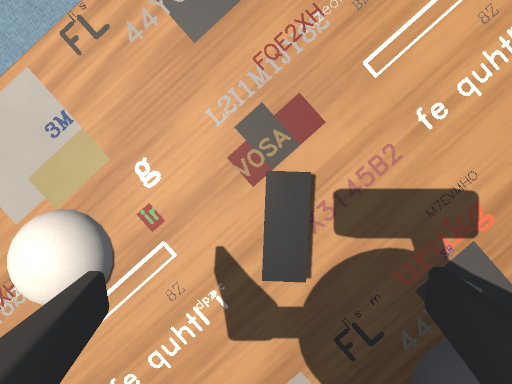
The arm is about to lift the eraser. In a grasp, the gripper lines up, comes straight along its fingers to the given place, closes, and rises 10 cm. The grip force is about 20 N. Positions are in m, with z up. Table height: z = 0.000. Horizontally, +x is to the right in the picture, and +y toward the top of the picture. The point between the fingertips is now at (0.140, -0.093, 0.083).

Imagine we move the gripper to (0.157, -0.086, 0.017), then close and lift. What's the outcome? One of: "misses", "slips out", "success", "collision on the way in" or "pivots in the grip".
misses

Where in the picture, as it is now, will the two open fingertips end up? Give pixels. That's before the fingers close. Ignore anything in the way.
(198, 236) and (399, 233)

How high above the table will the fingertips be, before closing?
0.017 m

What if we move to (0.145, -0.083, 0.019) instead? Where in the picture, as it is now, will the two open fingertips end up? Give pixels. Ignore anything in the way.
(173, 229) and (376, 226)

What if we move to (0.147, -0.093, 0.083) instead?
(128, 290) and (449, 287)

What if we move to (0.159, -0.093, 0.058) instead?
(183, 270) and (446, 267)

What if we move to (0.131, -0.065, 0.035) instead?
(132, 194) and (355, 191)

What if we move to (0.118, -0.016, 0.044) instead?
(91, 78) and (330, 72)

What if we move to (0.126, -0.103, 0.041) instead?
(117, 283) and (347, 280)

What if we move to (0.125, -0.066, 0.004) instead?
(143, 193) and (330, 190)
